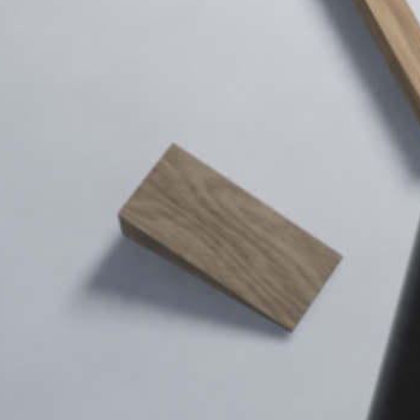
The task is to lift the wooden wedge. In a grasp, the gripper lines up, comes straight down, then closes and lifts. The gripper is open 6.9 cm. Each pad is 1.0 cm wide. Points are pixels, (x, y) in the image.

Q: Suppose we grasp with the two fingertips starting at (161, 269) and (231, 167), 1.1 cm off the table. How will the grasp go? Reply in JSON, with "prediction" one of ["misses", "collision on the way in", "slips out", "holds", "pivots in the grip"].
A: {"prediction": "holds"}
